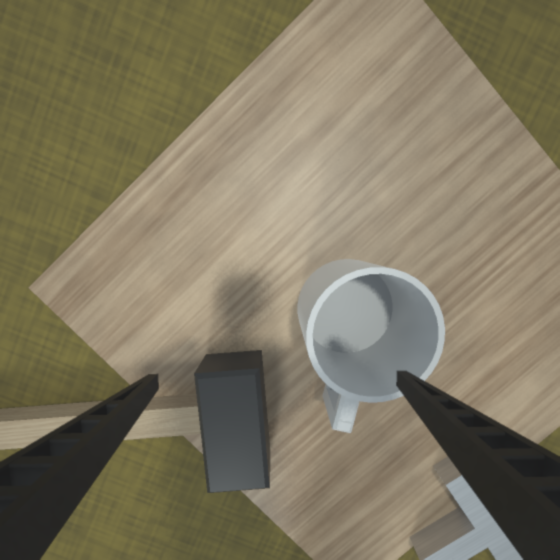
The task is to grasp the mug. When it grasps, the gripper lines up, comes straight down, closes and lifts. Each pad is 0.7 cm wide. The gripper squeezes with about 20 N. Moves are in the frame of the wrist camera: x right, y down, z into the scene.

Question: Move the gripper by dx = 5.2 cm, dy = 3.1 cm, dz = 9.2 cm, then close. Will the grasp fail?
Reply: No.

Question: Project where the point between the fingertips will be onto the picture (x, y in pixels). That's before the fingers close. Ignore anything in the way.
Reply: (353, 384)

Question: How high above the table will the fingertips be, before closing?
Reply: 3.7 cm

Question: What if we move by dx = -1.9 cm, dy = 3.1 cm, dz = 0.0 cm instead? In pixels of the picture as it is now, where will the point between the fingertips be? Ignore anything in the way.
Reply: (233, 453)

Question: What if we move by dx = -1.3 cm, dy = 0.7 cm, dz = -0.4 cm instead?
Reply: (244, 399)

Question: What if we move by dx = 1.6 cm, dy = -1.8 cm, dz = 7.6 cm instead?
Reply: (303, 316)

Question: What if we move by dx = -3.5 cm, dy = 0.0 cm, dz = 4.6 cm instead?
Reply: (215, 355)
